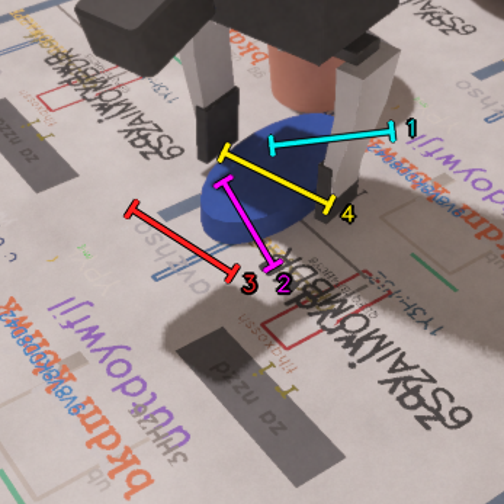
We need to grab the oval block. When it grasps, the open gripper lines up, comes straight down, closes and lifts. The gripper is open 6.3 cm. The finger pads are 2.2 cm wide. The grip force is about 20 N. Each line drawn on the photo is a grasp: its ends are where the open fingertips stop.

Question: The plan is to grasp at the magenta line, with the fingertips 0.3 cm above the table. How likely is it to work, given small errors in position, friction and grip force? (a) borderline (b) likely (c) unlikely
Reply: c
